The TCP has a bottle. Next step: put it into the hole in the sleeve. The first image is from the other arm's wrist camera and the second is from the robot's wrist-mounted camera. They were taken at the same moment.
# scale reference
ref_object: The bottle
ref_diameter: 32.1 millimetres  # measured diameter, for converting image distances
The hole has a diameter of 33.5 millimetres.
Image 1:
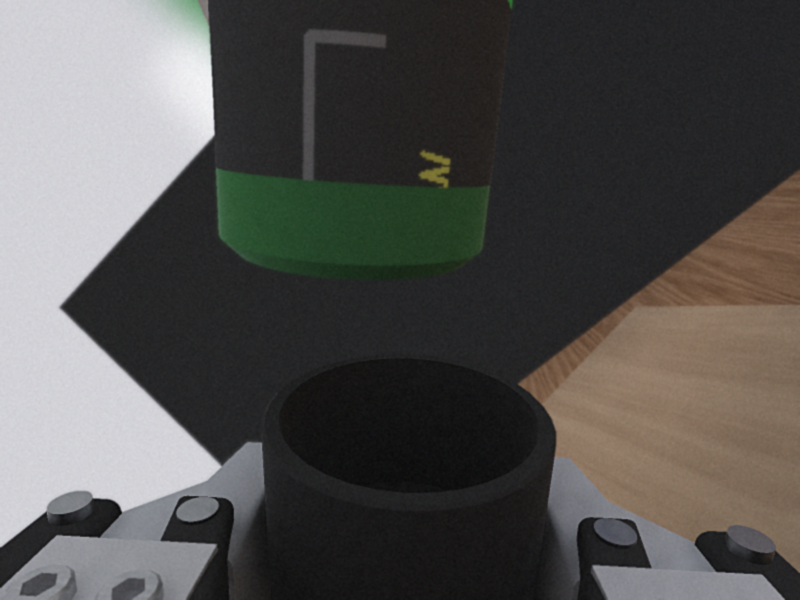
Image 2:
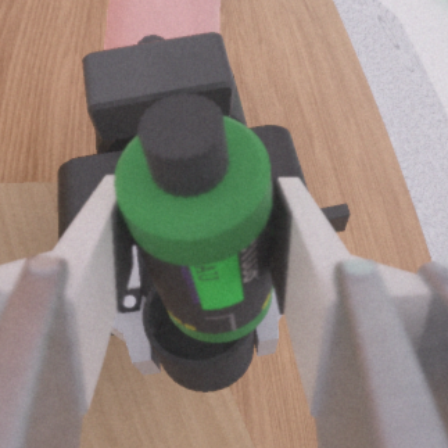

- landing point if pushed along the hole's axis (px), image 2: (222, 318)
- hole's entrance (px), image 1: (408, 409)
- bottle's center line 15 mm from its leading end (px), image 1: (358, 126)
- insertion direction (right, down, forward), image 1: [-0.03, 0.95, 0.30]
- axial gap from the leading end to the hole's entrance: 20.2 mm
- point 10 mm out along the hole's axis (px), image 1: (411, 338)
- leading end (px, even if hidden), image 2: (219, 294)
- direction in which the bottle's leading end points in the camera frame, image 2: [0.12, 0.65, 0.75]
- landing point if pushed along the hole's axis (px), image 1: (353, 394)
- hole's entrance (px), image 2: (197, 313)
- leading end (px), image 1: (353, 251)
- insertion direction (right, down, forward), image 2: [0.09, 0.65, 0.75]
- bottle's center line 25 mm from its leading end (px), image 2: (210, 255)

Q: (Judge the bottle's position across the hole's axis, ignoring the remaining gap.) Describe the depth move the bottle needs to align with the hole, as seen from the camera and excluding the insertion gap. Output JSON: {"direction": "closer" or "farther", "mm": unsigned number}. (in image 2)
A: {"direction": "farther", "mm": 3.6}

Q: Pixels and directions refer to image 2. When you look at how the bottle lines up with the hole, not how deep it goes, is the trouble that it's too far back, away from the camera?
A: No

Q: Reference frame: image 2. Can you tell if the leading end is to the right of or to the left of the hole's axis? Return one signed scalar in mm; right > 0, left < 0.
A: 7.7

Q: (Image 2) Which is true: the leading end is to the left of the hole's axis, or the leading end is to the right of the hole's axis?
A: right
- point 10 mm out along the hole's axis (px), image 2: (194, 301)

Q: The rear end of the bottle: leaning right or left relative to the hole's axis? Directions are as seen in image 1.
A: right

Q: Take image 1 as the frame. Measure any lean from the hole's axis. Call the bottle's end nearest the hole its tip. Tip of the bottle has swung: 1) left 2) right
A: 1
